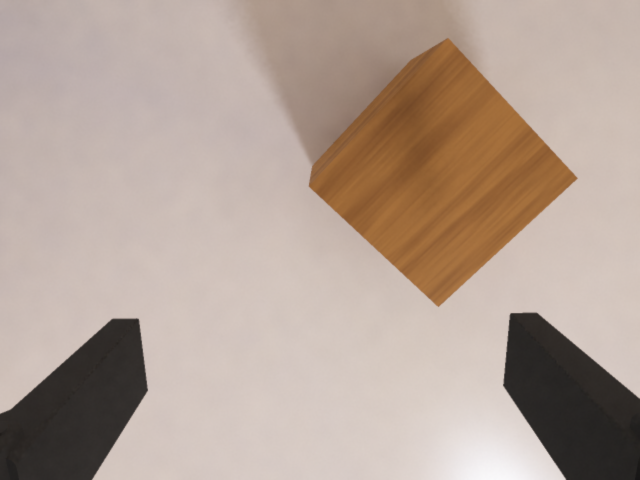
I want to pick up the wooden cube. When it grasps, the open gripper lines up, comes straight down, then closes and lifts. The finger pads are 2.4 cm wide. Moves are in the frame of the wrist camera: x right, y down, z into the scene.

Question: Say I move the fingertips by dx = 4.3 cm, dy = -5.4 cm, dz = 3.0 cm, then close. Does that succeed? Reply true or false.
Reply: true

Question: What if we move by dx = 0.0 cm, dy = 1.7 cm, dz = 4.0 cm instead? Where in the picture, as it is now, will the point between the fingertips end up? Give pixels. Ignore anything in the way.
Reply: (323, 372)

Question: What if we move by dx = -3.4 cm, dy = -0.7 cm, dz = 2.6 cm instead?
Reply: (226, 315)

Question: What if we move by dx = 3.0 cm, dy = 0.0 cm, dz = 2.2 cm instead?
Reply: (413, 337)
